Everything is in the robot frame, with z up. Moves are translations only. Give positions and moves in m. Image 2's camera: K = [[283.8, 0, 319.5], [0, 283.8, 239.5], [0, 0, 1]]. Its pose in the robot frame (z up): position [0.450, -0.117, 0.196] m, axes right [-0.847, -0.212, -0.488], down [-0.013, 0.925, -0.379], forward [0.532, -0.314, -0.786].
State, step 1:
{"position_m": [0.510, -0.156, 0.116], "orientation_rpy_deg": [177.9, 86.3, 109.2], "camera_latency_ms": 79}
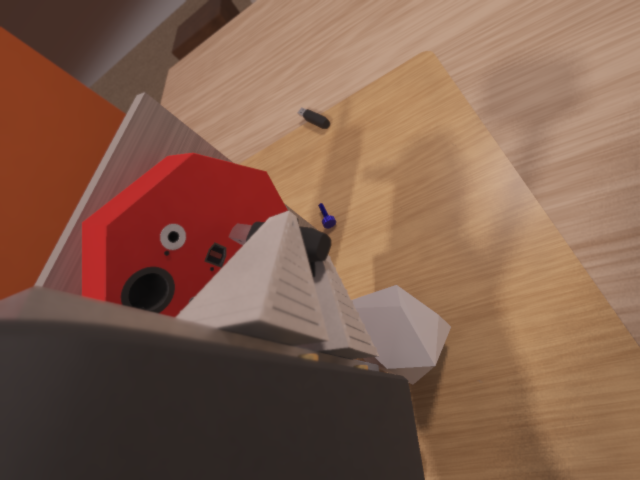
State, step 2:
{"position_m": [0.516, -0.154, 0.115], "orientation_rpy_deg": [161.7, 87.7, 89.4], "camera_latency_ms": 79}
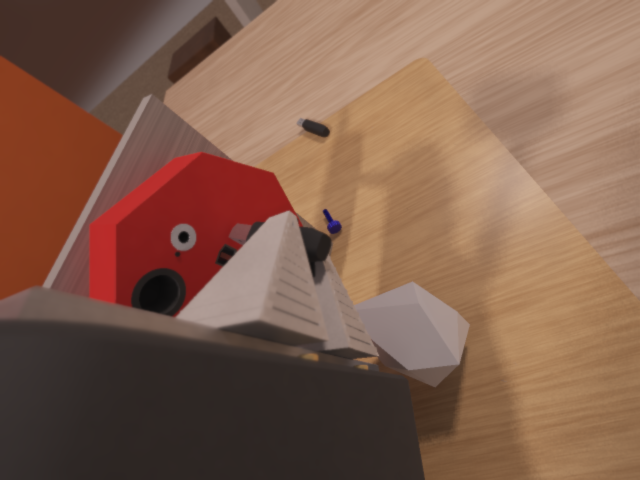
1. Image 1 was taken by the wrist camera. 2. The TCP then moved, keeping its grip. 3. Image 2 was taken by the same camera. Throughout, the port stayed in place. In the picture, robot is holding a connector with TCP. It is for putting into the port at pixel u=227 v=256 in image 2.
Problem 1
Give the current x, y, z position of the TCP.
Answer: [0.516, -0.154, 0.115]
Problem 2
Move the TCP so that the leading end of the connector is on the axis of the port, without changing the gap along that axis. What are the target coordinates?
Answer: [0.516, -0.143, 0.115]
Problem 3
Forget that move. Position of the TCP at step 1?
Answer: [0.510, -0.156, 0.116]
